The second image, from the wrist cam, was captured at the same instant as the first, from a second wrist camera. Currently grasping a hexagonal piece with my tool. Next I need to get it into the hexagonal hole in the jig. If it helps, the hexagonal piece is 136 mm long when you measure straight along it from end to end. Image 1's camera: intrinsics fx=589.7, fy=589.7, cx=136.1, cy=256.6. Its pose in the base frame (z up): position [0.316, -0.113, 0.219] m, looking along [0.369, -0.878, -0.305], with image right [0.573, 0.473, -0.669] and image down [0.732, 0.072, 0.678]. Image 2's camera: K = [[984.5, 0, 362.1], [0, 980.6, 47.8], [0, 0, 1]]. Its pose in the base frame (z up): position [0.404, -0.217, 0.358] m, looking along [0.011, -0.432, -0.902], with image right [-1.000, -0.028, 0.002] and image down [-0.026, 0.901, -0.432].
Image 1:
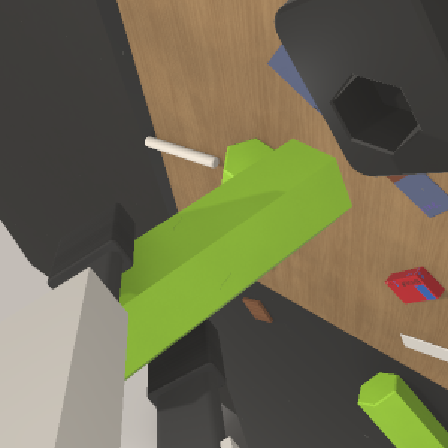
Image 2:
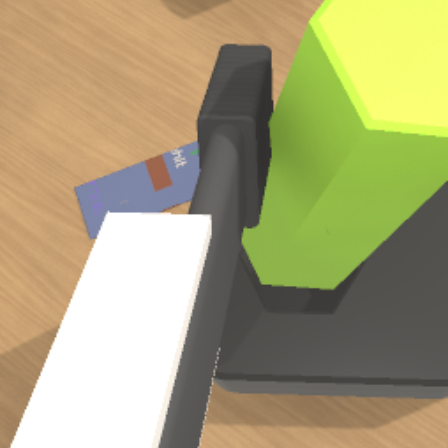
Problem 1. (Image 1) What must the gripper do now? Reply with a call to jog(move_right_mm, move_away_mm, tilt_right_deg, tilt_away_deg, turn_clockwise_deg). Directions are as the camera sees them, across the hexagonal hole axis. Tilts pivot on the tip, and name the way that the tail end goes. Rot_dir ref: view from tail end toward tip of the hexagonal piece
jog(0.3, 3.5, 10, 7, 0)
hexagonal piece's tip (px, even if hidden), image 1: (311,183)
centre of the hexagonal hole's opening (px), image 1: (373,116)
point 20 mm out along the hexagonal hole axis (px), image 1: (347,144)
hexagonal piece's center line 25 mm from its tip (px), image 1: (270,212)
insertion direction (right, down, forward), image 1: [0.67, -0.68, 0.31]
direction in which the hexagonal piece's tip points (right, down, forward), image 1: [0.77, -0.51, 0.39]
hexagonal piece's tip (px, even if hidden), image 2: (300,226)
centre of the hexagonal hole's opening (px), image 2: (302,256)
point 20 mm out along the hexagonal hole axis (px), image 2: (299,241)
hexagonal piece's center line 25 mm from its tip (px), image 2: (315,204)
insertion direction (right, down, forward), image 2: [0.00, 0.43, 0.90]
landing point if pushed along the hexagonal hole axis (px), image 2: (308,265)
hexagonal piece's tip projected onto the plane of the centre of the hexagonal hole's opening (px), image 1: (376,111)
